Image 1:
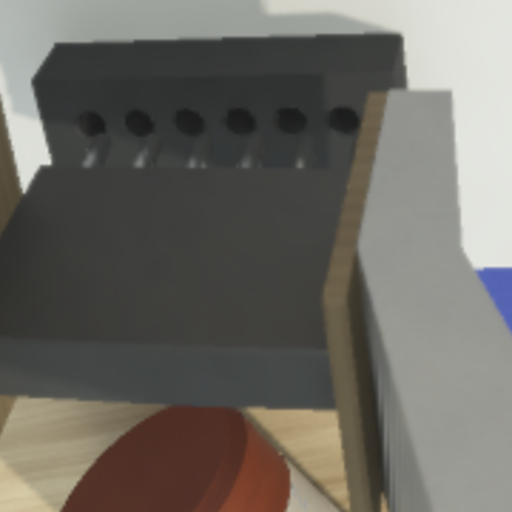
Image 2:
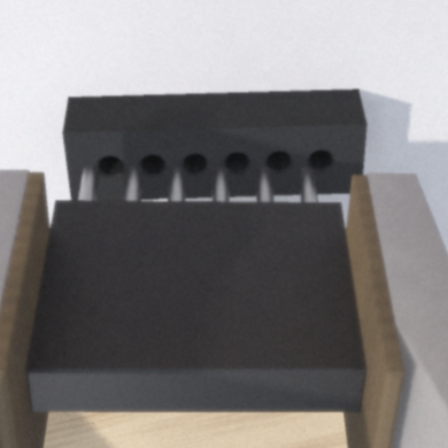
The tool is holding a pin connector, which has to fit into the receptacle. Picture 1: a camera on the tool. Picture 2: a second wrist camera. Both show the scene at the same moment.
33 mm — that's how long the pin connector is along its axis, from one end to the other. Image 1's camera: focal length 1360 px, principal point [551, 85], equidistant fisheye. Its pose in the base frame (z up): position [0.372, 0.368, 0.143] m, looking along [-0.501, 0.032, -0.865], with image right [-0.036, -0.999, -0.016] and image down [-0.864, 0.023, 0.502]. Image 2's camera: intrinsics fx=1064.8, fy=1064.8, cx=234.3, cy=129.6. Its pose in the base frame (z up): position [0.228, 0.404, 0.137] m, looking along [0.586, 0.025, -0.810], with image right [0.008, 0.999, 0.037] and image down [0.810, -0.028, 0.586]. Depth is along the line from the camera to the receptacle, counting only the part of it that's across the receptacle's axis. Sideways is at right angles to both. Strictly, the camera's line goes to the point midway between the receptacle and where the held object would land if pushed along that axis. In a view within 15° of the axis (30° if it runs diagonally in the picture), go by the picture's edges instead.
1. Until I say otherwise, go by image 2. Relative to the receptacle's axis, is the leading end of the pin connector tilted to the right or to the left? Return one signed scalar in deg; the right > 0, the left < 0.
1
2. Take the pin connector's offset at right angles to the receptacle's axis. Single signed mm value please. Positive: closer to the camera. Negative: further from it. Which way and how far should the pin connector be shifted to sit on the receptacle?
-0.7
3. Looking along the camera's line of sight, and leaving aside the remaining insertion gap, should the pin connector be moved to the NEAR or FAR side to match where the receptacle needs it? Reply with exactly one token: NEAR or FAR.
FAR
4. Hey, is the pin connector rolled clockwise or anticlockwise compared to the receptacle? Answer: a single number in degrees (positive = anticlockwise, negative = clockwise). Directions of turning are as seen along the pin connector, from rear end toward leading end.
-2
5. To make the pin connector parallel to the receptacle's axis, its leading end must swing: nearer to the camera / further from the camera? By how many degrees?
Further, 1 degree
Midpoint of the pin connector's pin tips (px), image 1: [229, 143]
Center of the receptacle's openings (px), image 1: [213, 124]
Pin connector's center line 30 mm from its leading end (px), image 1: [154, 351]
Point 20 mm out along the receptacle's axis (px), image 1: [161, 249]
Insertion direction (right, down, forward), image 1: [0.02, -0.50, 0.86]
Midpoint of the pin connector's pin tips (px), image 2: [199, 172]
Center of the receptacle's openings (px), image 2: [216, 164]
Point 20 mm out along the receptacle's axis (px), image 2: [220, 279]
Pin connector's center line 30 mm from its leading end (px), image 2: [197, 368]
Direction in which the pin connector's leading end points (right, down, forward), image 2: [-0.02, -0.59, 0.80]
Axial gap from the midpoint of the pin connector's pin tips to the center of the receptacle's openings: 2.4 mm
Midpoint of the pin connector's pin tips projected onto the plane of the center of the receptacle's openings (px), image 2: [199, 159]
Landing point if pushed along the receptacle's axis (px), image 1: [235, 130]
